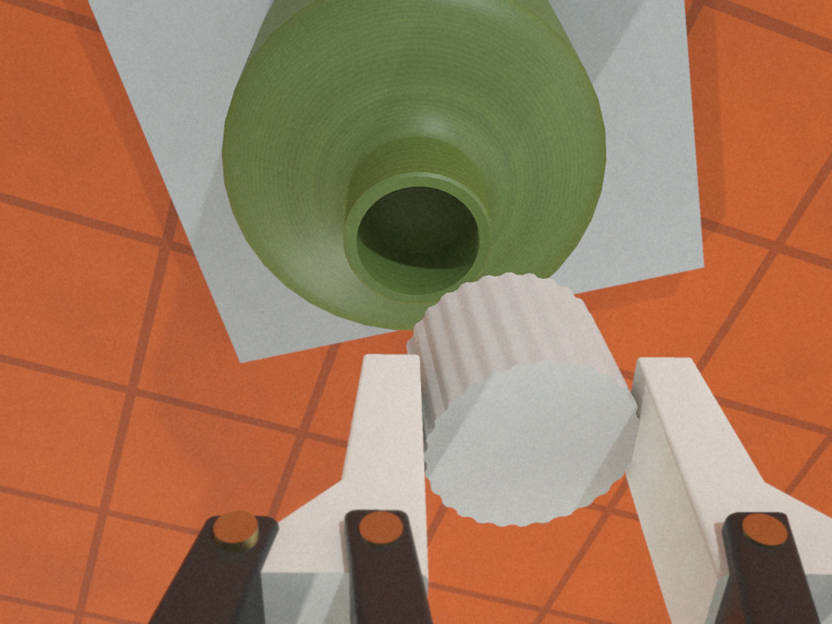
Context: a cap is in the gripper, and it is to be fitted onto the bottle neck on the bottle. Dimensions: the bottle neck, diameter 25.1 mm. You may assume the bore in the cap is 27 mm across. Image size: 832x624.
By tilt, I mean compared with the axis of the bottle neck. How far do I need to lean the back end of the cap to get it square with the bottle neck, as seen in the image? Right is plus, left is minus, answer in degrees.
-6°
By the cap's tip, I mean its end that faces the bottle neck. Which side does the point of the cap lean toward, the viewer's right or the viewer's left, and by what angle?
The viewer's left, 6°
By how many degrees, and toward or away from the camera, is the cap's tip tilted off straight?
2 degrees, toward the camera.
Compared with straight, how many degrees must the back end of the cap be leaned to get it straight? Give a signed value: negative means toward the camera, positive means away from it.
-2°
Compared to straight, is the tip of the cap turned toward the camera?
Yes
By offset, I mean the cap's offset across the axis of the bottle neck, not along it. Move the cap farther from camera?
No
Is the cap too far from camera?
Yes
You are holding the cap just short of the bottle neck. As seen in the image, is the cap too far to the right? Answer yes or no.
Yes
